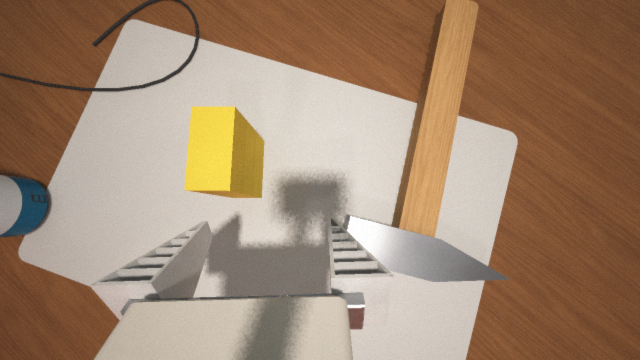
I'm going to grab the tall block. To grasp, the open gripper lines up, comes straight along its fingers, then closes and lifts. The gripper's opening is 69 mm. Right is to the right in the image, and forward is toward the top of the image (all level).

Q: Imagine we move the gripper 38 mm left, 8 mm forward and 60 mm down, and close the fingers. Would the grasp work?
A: No

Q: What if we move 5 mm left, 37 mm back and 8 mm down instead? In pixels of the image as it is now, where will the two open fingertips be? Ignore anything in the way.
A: [203, 291] and [319, 287]

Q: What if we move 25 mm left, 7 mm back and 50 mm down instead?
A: [208, 233] and [296, 230]
